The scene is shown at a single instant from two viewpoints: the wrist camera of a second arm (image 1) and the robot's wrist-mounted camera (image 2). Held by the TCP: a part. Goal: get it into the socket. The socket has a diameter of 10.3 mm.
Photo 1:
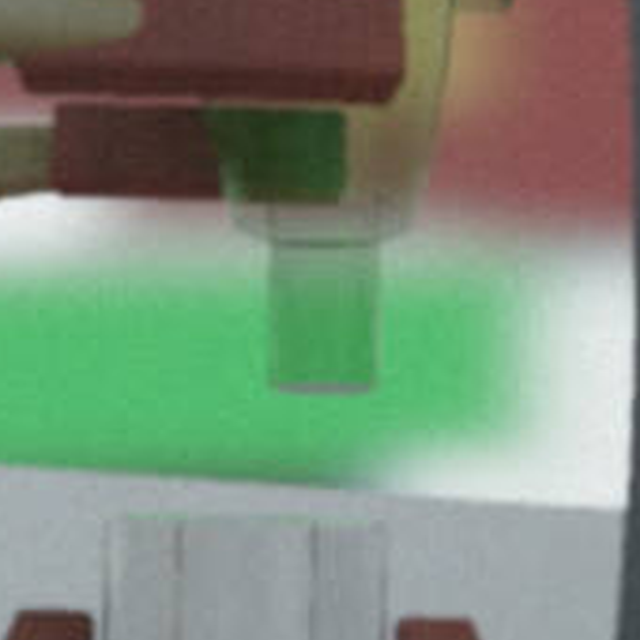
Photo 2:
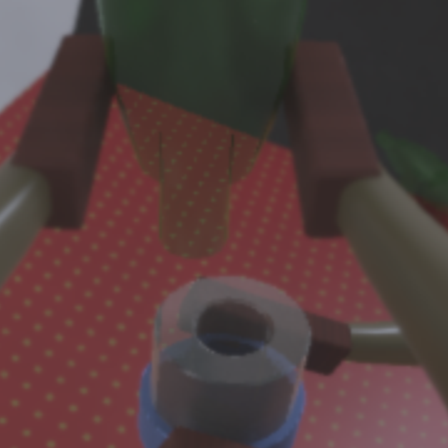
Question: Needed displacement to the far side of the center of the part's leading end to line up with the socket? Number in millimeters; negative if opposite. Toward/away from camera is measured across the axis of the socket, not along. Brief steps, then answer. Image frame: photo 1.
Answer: Photo 1: tip at (323, 389), socket at (247, 518)
Photo 2: tip at (193, 238), socket at (233, 326)
Let g be the gap along the axis, d the offset away from photo 1's camera, and s the offset to the right in photo 1
s ≈ 5.8 mm
In photo 1 it looks 10.5 mm out along the axis: 1.0 g + 0.03 d = 10.5
In photo 2 it looks -6.9 mm across the axis (right is positive): -1.0 d - 0.01 s = -6.9
Solving: g = 10.3 mm, d = 6.8 mm
Answer: -6.8

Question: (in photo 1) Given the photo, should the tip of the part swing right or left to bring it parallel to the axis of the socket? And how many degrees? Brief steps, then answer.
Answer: Tip at (323, 389)
20 mm back along its center line: (323, 154)
If it were straight, that would be at (324, 151)
The difference has a component of 1.0 px left
At about 11.91 px/mm, that's 1.0 / 11.91 = 0.1 mm
Its rear end leans asin(0.1 / 20) = 0° that way
Answer: 0°

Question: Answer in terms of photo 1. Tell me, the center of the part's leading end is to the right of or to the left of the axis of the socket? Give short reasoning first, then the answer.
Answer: Tip at (323, 389), socket at (247, 518)
Gap along the axis ≈ 10.3 mm
Pushed straight in, it lands at (321, 517)
Its miss has a component of 74.4 px right
Scale that way ≈ 12.88 px/mm
Offset = 74.4 / 12.88 = 5.8 mm
Answer: right

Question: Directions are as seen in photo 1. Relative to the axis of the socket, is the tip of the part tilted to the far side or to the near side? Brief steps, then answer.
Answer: If it were straight, the part would be seen about 95° from end-on
It's seen about 97° from end-on
Its rear end leans 97 - 95 = 2° to the far side, so its tip points to the near side
Answer: near side
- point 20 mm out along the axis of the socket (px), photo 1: (251, 254)
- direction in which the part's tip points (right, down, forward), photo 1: [-0.02, 0.99, -0.10]
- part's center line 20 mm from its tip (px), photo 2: (197, 112)
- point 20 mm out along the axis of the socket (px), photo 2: (248, 215)
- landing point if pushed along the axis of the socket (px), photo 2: (188, 291)

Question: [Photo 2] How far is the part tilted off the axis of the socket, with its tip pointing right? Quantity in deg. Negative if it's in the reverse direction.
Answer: 2
